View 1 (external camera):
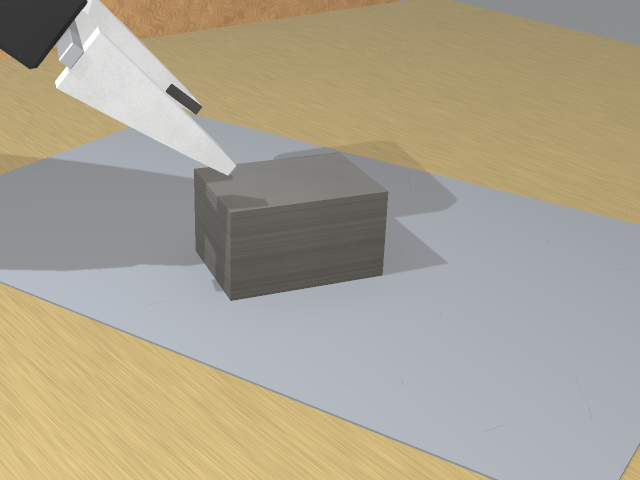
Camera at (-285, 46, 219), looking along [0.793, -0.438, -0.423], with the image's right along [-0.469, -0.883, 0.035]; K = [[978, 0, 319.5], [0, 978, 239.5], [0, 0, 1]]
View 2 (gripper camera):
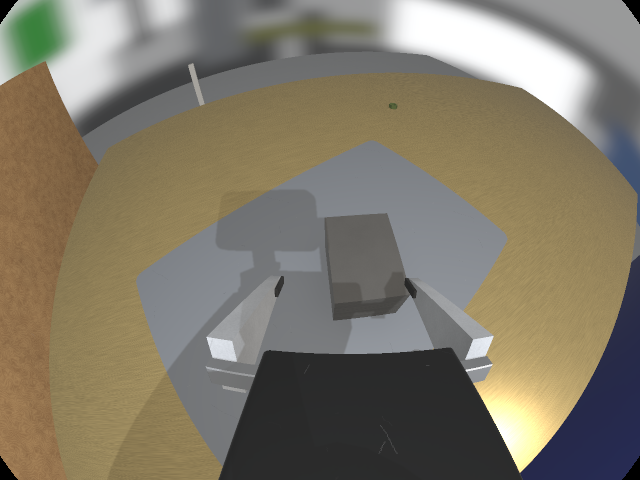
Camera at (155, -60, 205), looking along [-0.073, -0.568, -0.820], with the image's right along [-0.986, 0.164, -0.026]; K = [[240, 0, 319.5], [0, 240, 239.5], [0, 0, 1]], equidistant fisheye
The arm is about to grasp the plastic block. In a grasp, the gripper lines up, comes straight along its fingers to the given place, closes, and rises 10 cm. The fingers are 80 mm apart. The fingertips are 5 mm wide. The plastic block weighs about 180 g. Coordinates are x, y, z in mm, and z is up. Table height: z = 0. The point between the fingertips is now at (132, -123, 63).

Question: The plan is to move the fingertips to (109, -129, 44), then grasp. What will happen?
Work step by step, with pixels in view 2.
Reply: Open fingertips: (318, 279) and (422, 279)
Their height above the table: 44 mm
Way in: clear.
The fingers overlap it by 5 mm from their tips.
Width at the pads: 57 mm
Once gripped, the pads press on it about 10° from head-on.
Weight: about 180 g
Center of mass: (361, 266)
The pads can hold that.
Answer: It's held firmly, and lifts cleanly.
